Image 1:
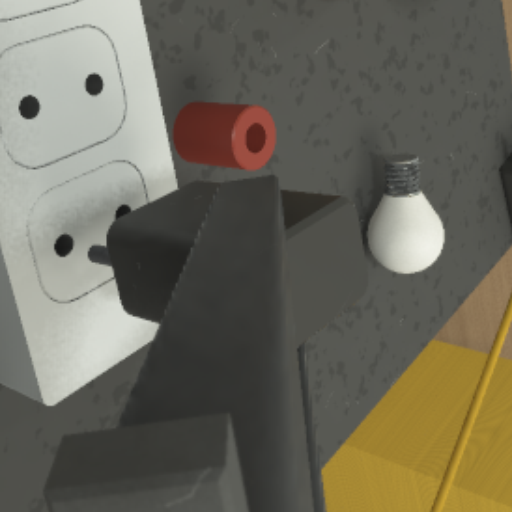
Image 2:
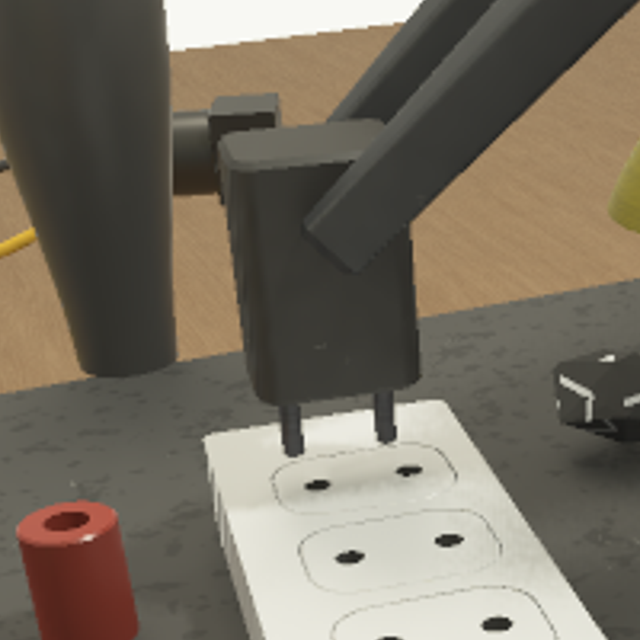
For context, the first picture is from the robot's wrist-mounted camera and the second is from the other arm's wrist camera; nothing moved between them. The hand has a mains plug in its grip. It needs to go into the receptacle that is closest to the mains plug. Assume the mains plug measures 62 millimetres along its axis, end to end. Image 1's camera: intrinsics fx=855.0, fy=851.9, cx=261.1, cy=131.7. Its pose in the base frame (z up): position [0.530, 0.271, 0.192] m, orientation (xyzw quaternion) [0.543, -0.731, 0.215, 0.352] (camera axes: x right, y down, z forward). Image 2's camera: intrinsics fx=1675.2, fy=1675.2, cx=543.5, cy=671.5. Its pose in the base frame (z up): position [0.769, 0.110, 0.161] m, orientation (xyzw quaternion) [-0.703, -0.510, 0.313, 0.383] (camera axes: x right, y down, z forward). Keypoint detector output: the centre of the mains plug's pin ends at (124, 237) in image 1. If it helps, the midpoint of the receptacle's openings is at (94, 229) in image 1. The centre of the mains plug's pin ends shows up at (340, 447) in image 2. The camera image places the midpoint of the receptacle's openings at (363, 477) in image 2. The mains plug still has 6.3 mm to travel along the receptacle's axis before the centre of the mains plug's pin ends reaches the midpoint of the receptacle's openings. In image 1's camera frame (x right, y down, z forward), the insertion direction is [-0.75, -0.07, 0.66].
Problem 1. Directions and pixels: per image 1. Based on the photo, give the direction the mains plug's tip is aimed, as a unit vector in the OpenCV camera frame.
[-0.73, -0.04, 0.68]
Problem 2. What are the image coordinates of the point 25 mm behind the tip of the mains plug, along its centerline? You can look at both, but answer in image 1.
(192, 250)
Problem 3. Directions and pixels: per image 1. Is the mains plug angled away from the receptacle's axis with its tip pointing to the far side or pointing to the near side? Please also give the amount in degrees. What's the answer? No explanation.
1.8 deg to the far side
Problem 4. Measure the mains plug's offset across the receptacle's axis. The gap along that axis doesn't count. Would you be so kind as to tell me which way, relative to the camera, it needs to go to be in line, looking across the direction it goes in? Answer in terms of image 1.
Toward the camera
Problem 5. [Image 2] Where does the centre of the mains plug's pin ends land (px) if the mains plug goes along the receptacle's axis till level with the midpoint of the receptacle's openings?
(344, 475)
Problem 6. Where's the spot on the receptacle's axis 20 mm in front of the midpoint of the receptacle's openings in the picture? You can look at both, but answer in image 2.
(353, 385)
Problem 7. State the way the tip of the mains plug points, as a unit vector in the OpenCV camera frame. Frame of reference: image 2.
[0.03, 0.84, 0.54]
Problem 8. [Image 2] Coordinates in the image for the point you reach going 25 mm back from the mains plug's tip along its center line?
(329, 330)
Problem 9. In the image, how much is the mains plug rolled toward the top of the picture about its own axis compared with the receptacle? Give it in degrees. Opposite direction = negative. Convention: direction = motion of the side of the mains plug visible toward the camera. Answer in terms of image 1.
+0.5
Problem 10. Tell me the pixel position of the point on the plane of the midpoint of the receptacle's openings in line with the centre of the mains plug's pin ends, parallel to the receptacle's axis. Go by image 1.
(108, 233)
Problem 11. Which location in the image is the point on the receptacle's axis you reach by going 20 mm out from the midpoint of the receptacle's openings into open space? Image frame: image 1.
(148, 242)
